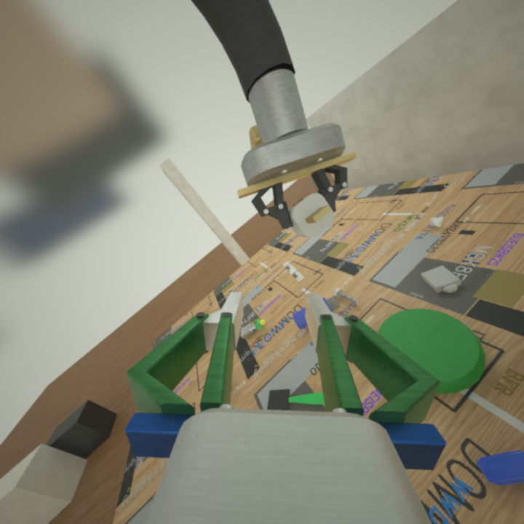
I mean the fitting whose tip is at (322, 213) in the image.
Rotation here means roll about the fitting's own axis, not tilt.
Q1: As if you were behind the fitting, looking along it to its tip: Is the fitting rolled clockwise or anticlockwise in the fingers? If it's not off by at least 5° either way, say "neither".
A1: clockwise
